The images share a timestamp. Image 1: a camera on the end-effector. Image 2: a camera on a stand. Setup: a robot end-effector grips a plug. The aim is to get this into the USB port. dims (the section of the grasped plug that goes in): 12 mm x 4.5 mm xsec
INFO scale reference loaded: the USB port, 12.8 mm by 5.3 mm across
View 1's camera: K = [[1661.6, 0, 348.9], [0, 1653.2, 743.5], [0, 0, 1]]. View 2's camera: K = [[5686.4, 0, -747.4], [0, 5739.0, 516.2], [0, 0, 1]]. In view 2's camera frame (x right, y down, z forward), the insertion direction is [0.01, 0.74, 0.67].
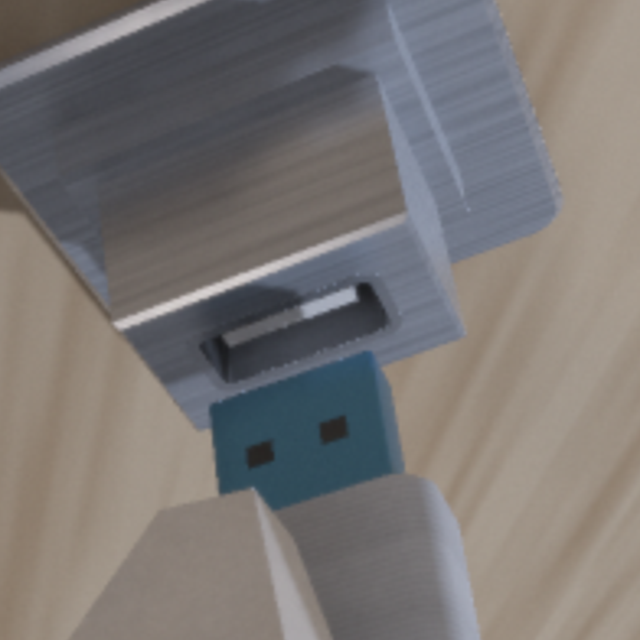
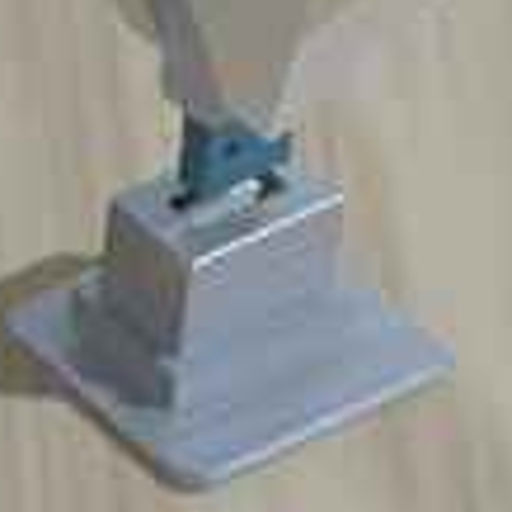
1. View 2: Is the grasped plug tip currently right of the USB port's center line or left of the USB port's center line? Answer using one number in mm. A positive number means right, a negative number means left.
0.3
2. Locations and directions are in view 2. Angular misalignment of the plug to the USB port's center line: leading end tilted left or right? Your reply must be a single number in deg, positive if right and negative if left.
2
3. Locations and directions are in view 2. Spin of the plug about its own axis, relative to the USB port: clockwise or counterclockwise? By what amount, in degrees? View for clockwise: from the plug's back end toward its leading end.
0°
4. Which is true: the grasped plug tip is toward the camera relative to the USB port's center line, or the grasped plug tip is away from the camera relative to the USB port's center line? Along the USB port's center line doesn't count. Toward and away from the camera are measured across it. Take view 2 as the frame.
toward
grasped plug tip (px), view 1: [299, 393]
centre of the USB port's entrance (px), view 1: [295, 334]
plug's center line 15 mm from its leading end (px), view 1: [325, 575]
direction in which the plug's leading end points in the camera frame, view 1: [-0.12, -0.89, 0.45]
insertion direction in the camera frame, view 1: [-0.15, -0.89, 0.44]
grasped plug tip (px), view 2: [233, 172]
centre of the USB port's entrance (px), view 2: [227, 194]
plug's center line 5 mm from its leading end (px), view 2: [237, 134]
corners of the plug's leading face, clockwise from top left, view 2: [175, 181], [263, 140], [291, 162], [203, 203]
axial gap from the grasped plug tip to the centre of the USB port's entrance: 4.1 mm
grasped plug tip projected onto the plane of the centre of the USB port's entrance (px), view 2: [229, 202]
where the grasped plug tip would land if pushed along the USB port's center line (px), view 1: [291, 347]
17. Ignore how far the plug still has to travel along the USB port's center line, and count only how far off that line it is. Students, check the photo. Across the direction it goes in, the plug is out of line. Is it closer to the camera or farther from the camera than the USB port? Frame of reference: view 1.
Farther
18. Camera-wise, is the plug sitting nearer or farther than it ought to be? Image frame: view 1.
farther
